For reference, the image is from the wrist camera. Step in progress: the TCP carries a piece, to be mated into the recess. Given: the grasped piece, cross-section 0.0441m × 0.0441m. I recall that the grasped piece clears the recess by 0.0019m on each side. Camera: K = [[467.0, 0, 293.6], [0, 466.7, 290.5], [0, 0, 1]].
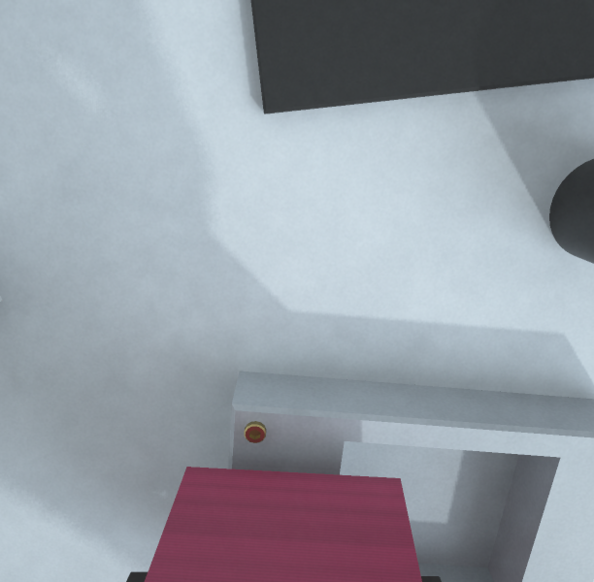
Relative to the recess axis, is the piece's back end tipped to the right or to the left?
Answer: left
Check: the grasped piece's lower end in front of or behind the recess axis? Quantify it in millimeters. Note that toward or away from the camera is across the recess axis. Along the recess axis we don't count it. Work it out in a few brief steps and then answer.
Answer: Leading end at (291, 546), recess at (433, 536)
Gap along the axis ≈ 3.9 mm
Pushed straight in, it lands at (291, 532)
Its miss has a component of 24.2 px toward the viewer
Scale that way ≈ 3.4 px/mm
Offset = 24.2 / 3.4 = 7.1 mm
So: 7.1 mm in front
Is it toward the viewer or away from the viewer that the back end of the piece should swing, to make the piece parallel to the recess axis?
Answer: toward
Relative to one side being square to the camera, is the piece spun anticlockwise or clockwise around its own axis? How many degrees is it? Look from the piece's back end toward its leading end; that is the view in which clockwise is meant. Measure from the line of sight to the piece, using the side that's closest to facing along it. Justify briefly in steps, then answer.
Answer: Across its leading end, its midline runs from (197, 540) to (386, 552)
Square to the camera, that would run from (197, 538) to (386, 554)
So it's rolled about 2° anticlockwise
So: 2° anticlockwise
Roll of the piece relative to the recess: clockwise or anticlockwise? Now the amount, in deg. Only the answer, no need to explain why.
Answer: 4° anticlockwise
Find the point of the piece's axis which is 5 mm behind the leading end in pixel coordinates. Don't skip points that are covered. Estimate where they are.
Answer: (289, 566)
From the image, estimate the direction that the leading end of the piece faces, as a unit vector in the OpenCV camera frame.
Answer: [0.05, -0.38, 0.93]
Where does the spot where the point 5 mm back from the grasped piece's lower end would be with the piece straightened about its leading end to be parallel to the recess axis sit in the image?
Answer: (291, 565)
